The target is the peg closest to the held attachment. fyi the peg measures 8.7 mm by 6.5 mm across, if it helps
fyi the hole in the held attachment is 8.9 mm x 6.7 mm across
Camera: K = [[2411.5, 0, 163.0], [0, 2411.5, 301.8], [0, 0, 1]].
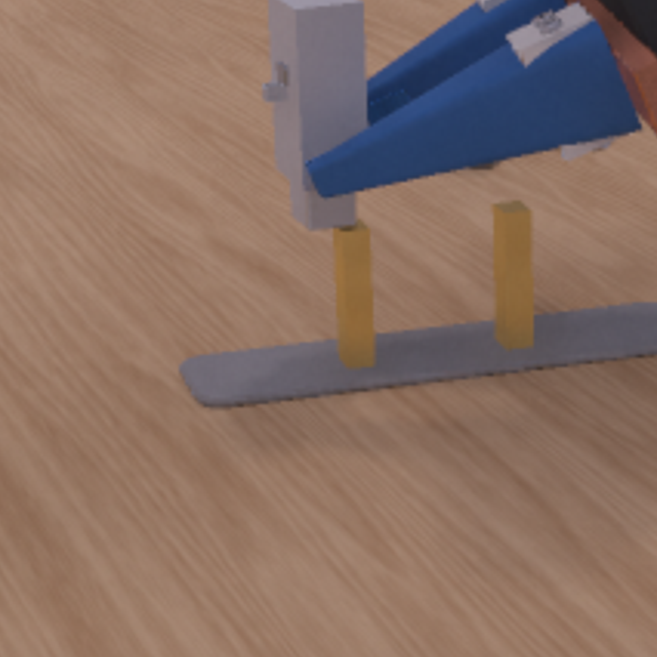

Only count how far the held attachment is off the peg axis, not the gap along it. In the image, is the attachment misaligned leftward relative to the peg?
Yes
